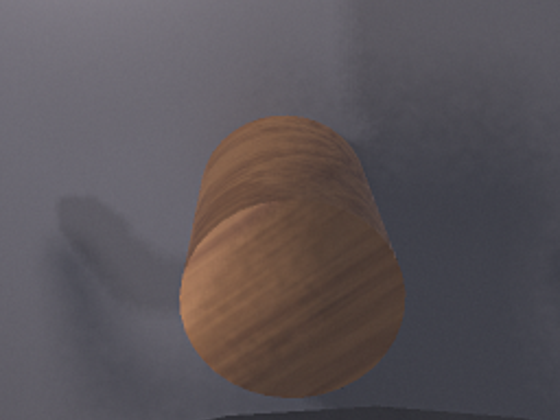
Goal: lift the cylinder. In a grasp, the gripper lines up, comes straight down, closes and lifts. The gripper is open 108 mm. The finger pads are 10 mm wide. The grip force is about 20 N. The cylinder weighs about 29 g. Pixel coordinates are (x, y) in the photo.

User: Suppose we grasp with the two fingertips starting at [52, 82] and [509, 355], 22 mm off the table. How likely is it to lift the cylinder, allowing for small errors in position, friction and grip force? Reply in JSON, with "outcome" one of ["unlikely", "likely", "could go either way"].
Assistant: {"outcome": "likely"}
